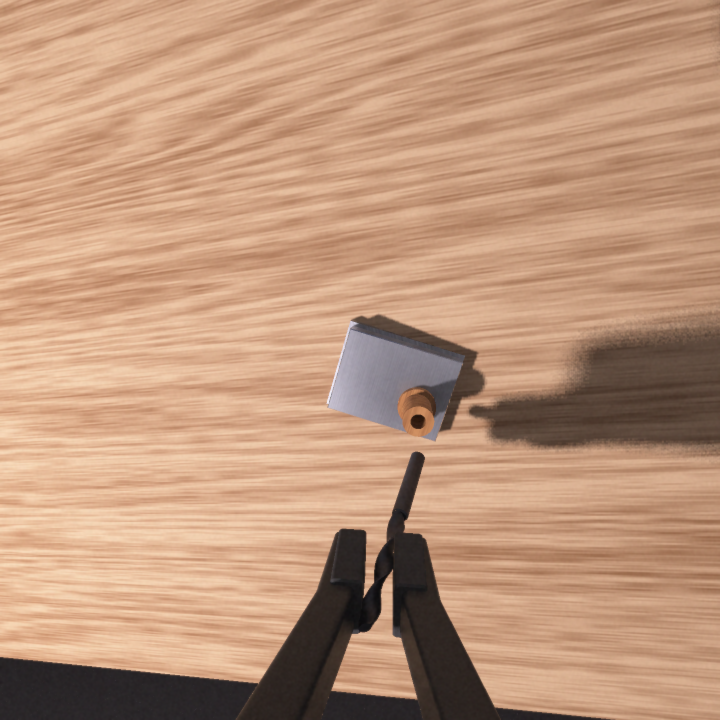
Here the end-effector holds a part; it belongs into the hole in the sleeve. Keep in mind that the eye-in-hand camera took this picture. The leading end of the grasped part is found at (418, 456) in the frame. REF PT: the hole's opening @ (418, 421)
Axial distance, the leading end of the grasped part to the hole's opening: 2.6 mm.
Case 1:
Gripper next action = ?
Swing the part's tail end 15 degrees right and 16 degrees towards the camera, pivoting on its leading end. Shift the part 1.2 mm right and 12.6 mm towards the camera. Then guide it straight in.
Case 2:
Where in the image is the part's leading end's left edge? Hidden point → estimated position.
(412, 455)
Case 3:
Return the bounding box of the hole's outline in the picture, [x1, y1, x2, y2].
[410, 414, 426, 429]
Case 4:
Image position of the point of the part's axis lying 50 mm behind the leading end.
(381, 574)
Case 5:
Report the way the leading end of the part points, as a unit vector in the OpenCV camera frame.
[0.31, -0.45, 0.83]
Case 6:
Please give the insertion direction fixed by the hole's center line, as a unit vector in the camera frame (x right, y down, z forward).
[0.10, -0.19, 0.98]
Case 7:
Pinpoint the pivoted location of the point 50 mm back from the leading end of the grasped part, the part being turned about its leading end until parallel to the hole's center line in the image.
(425, 536)
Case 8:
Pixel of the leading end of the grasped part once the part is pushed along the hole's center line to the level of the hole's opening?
(418, 453)
